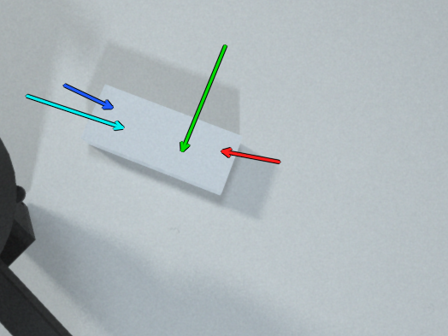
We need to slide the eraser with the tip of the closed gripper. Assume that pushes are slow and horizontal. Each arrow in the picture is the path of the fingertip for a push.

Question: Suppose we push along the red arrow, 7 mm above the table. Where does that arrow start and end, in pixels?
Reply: From (278, 161) to (223, 151)

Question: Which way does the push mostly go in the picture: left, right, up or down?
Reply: left

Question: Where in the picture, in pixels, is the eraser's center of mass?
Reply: (163, 140)

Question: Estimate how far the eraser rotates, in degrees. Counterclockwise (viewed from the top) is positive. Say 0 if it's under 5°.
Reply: 0
